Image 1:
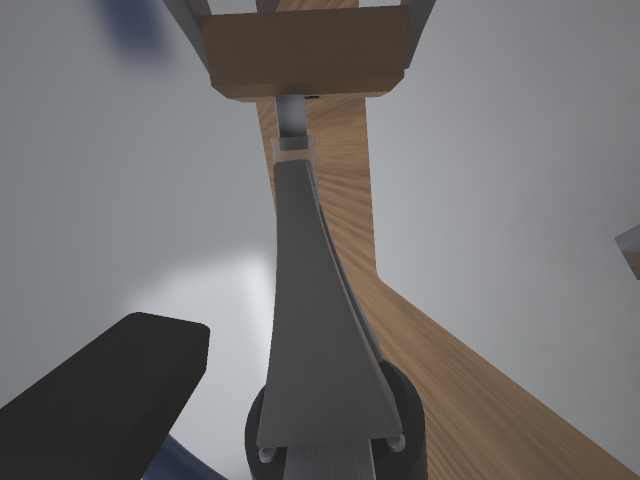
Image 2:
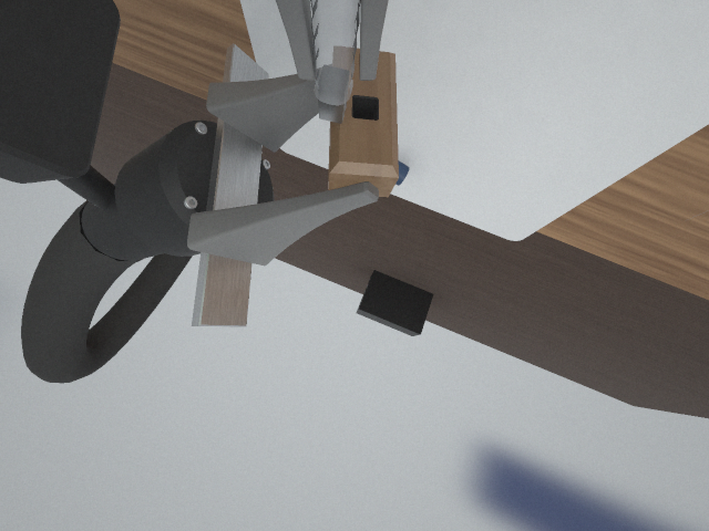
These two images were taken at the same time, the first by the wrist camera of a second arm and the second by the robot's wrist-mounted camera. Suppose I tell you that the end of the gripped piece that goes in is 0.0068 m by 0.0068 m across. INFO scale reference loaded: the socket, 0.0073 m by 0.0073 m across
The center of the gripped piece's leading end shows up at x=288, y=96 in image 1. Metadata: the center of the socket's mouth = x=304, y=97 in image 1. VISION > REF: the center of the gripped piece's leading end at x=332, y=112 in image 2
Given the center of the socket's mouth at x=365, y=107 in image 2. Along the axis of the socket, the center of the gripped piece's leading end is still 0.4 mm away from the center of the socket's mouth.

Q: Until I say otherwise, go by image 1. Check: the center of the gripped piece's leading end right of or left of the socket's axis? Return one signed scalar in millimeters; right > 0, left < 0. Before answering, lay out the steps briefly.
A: Tip at x=288, y=96, socket at x=304, y=97
Gap along the axis ≈ 0.4 mm
Pushed straight in, it lands at x=288, y=94
Its miss has a component of 15.7 px left
Scale that way ≈ 3.96 px/mm
Offset = 15.7 / 3.96 = 4.0 mm
=> -4.0

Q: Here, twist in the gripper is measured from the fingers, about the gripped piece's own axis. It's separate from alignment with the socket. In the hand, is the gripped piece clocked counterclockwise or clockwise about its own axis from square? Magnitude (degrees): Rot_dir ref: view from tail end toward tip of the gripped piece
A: clockwise, 10°

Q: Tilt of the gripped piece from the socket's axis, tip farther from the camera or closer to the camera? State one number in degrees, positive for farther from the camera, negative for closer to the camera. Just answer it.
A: 2

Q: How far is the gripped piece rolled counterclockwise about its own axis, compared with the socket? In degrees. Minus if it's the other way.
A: -10

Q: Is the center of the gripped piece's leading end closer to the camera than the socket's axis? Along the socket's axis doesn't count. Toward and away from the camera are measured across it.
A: yes

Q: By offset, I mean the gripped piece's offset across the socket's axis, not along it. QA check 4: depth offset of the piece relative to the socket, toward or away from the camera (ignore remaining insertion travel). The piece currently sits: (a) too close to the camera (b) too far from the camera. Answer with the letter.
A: a
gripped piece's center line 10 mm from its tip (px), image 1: x=293, y=140
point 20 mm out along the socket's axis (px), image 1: x=308, y=172
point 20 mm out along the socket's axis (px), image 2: x=379, y=47
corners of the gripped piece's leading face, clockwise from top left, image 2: x=323, y=100, x=346, y=105, x=342, y=124, x=318, y=119
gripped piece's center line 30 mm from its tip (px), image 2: x=336, y=2
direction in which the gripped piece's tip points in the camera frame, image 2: [-0.10, 0.26, 0.96]
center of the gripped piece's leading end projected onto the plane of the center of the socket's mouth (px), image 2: x=332, y=113
